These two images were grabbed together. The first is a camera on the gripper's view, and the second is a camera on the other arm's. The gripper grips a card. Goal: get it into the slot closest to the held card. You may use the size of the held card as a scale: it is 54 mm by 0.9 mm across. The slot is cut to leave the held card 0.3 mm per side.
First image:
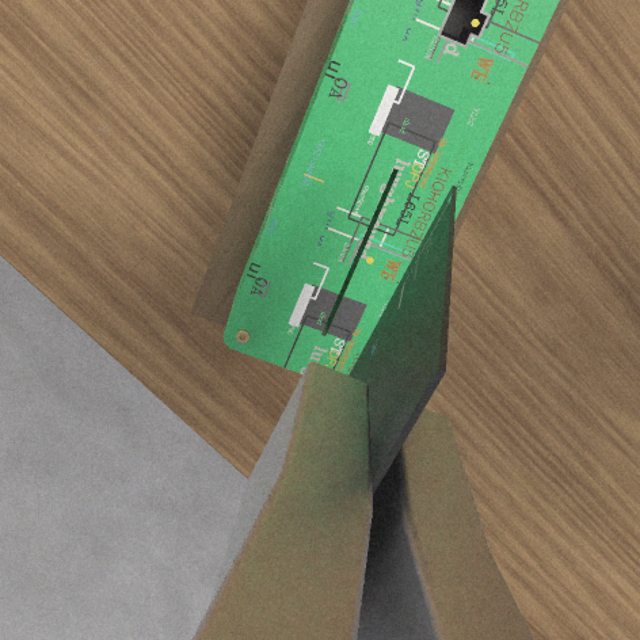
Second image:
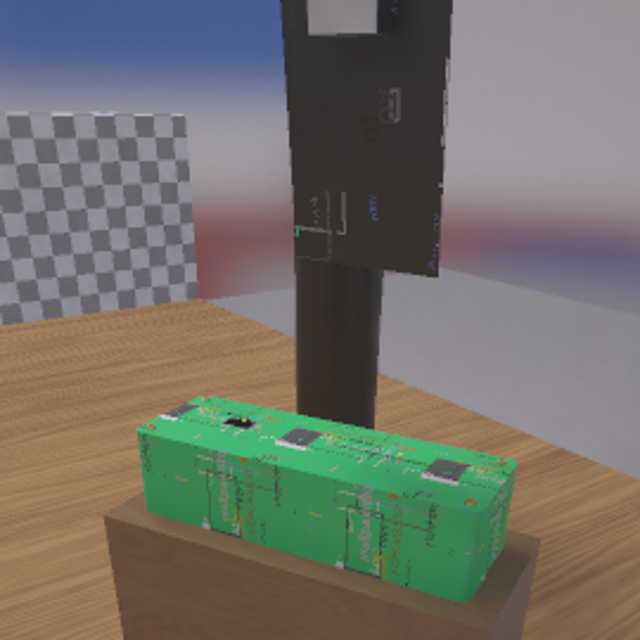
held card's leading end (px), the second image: (364, 266)
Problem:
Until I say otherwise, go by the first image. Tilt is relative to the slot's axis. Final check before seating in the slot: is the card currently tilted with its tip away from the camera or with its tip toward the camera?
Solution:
It is tilted with its tip 3° away from the camera.
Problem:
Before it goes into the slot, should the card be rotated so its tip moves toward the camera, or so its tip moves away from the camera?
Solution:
It should be rotated so its tip moves toward the camera.
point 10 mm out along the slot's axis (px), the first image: (358, 268)
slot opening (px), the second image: (397, 458)
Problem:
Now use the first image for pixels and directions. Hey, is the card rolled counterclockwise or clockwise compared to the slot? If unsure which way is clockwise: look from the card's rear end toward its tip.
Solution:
clockwise
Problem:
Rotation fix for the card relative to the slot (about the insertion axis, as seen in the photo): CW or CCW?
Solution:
CCW
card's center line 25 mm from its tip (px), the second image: (363, 186)
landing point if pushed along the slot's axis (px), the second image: (357, 449)
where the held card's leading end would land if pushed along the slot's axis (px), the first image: (382, 203)
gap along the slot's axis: 66.6 mm
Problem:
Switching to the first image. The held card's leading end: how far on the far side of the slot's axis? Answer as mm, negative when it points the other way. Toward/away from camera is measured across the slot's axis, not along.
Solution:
-15.0
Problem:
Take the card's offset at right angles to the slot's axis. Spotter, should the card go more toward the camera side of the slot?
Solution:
No
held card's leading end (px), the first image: (393, 297)
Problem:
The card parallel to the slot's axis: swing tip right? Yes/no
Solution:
no
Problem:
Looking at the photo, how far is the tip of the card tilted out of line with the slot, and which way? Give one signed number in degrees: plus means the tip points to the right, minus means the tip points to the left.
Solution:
7°
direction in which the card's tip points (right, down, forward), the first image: [0.13, -0.32, 0.94]
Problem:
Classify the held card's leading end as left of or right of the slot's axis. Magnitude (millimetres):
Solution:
7.7 mm right
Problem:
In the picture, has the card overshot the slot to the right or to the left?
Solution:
It has overshot to the right.
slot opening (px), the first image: (358, 255)
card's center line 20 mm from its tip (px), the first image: (384, 335)
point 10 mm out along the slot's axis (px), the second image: (398, 433)
